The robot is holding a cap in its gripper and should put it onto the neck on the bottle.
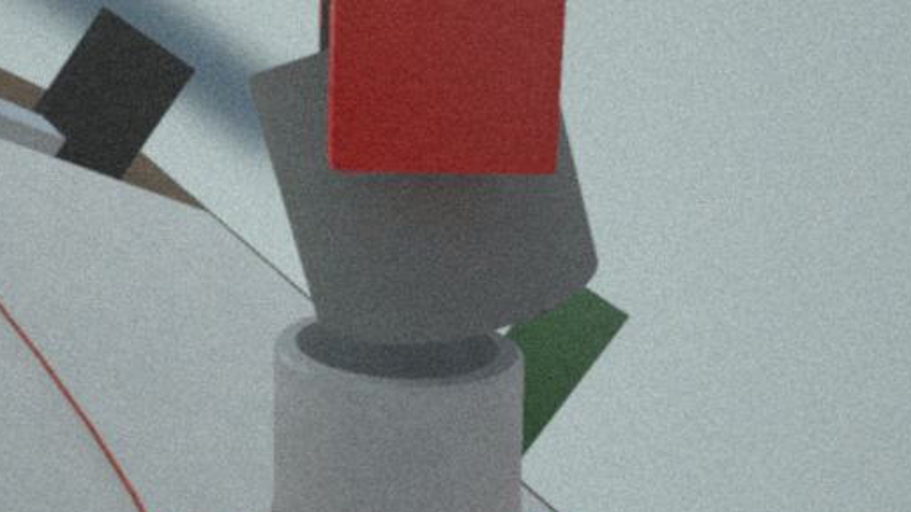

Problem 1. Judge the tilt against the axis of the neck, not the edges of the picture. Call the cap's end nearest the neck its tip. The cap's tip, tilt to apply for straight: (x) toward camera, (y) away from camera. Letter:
x
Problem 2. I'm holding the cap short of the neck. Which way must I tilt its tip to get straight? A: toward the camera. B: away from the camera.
A
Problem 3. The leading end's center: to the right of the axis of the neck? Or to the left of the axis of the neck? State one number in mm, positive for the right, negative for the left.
7
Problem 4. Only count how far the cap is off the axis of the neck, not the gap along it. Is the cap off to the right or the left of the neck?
It's off to the right.
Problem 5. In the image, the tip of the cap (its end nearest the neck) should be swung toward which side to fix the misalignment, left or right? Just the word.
left
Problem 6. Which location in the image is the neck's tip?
[394, 340]
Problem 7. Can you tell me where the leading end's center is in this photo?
[449, 282]
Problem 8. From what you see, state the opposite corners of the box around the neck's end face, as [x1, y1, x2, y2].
[279, 308, 517, 386]
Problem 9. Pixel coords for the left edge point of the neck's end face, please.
[281, 332]
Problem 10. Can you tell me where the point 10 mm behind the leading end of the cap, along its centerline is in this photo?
[428, 206]
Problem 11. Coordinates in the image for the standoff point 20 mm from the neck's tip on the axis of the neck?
[395, 180]
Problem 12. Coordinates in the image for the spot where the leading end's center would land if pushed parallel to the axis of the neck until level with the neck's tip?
[448, 339]
